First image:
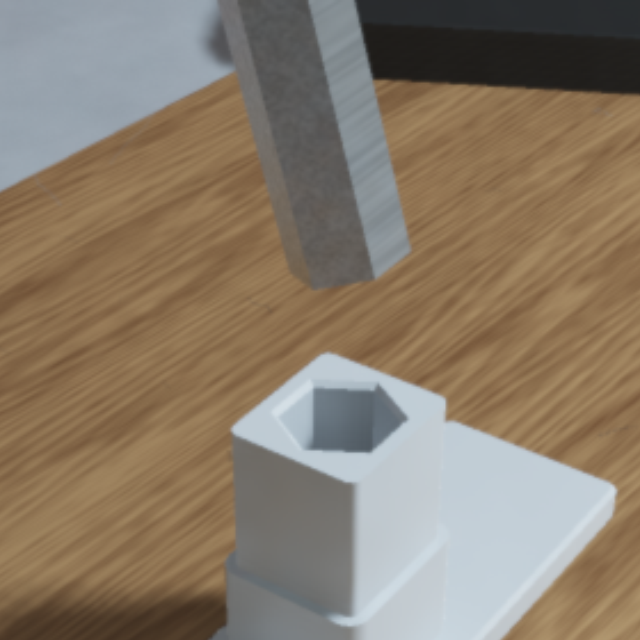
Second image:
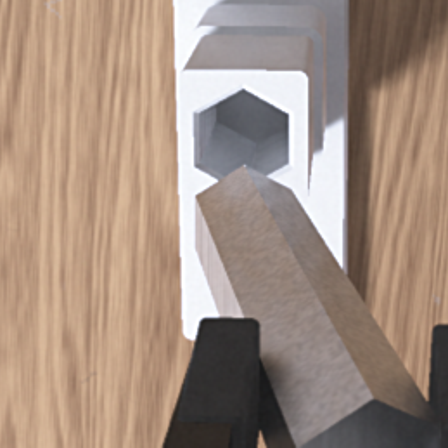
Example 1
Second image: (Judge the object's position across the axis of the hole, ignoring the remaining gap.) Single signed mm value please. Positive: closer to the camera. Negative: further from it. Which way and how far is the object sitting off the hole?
-5.0
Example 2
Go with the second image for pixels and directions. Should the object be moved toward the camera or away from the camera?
toward the camera
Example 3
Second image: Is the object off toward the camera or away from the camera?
away from the camera
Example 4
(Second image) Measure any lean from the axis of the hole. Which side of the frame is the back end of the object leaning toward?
Right
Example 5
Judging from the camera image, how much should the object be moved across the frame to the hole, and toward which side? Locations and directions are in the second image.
3.8 mm toward the left
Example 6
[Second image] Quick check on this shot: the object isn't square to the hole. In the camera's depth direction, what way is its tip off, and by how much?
Away from the camera, 5°
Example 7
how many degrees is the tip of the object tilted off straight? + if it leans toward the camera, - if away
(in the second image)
-5°
